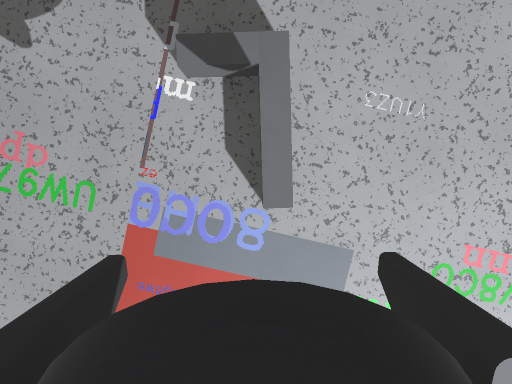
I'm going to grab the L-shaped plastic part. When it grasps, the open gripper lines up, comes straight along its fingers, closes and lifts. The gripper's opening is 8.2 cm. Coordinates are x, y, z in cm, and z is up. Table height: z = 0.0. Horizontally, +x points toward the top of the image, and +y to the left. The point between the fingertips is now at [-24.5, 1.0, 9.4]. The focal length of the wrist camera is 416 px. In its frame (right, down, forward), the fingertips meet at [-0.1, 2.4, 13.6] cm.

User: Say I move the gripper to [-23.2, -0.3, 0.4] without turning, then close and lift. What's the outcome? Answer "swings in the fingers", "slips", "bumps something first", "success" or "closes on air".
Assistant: success
